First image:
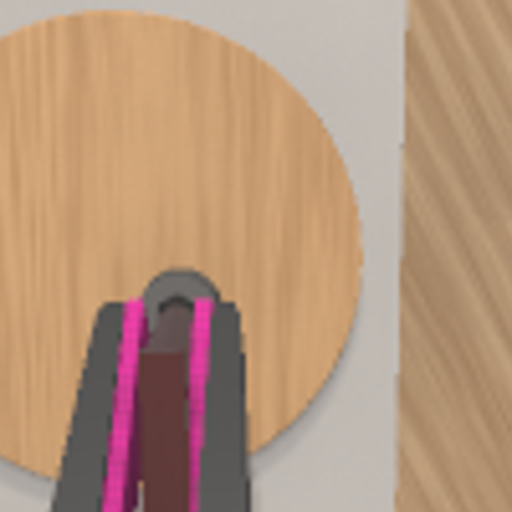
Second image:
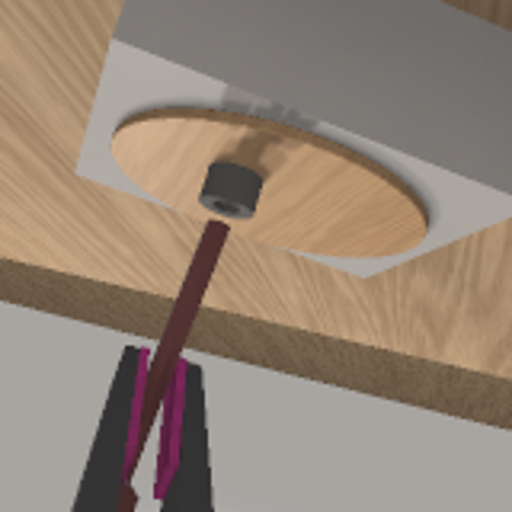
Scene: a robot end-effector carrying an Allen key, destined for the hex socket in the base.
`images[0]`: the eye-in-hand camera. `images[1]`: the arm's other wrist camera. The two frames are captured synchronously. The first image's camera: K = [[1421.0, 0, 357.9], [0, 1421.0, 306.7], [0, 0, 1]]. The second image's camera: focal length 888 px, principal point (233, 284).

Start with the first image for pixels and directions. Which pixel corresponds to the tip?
(177, 322)

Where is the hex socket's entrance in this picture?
(177, 317)

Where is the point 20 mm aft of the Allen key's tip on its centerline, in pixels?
(172, 341)

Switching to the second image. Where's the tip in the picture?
(219, 223)

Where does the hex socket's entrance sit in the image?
(225, 208)

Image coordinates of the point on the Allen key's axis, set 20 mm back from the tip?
(176, 330)

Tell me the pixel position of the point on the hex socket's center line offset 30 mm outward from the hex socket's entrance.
(174, 373)

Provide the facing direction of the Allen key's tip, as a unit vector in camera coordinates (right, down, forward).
[0.36, -0.92, 0.14]

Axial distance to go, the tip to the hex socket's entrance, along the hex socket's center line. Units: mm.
3.0 mm

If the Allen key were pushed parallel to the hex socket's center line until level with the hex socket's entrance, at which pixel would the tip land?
(224, 207)

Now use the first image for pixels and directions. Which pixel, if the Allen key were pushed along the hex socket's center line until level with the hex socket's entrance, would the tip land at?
(179, 317)

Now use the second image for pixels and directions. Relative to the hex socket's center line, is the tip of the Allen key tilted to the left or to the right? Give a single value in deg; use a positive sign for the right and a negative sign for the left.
4.3

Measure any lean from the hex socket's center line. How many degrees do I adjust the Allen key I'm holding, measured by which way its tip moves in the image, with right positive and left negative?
-4.3°

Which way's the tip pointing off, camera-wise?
Toward the camera.

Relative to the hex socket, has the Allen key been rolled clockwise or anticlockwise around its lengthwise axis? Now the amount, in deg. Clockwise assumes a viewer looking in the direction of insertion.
Unclear from this view: somewhere between 14.0 degrees clockwise and 18.0 degrees anticlockwise. I'd look again from closer, or from another side.
